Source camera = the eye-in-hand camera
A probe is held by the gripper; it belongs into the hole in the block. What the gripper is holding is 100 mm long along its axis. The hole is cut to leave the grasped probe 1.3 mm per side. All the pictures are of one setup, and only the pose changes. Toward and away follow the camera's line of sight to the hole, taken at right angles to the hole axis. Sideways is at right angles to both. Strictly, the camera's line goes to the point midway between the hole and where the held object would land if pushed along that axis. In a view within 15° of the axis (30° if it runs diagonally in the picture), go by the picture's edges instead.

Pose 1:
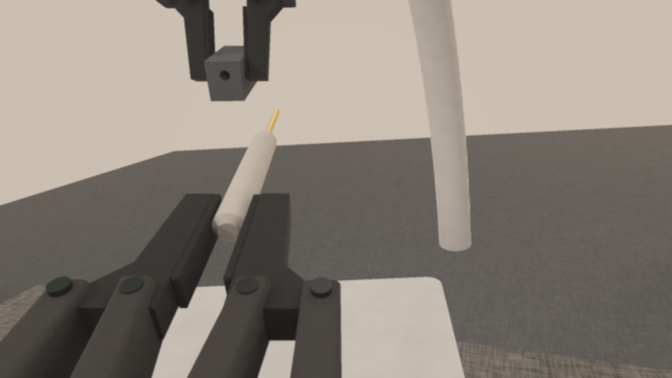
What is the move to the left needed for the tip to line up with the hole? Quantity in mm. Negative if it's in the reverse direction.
27
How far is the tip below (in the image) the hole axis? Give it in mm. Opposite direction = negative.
13
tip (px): [278, 108]
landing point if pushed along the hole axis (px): [281, 101]
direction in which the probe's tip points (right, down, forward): [0.01, -0.51, 0.86]
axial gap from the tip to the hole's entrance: 11 mm

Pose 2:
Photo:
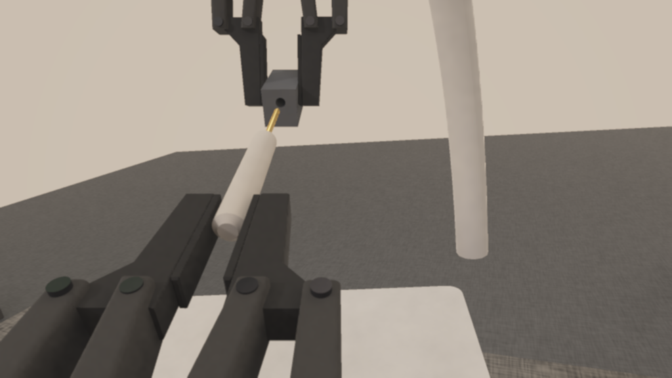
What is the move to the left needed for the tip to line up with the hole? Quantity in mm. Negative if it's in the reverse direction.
0
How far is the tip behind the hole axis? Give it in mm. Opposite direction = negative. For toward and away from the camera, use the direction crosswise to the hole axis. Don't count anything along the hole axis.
0
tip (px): [278, 108]
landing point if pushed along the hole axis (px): [280, 102]
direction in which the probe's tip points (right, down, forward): [0.01, -0.51, 0.86]
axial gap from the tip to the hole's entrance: 9 mm

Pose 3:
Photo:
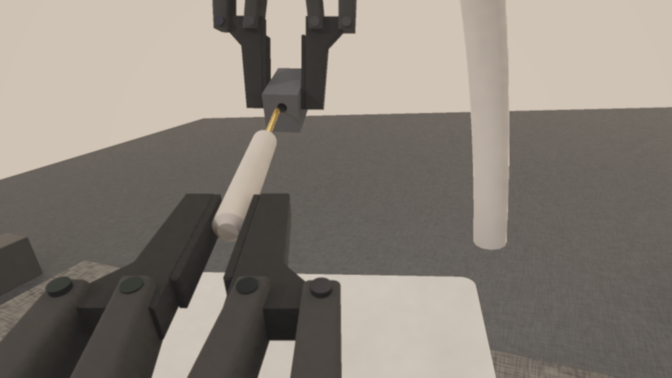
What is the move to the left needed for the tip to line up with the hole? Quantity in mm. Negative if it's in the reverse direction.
-2
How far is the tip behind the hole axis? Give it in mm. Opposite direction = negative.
1
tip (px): [278, 108]
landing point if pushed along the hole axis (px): [278, 108]
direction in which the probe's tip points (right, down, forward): [0.01, -0.51, 0.86]
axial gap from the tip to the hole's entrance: 0 mm

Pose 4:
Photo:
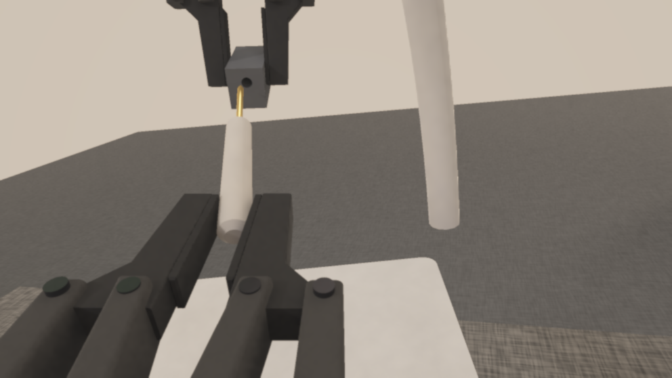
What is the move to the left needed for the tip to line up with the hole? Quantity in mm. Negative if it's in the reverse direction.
-2
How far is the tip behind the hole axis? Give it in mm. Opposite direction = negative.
1
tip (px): [240, 85]
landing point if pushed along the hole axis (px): [241, 83]
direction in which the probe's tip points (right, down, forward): [-0.17, -0.62, 0.77]
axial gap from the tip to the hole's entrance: 3 mm
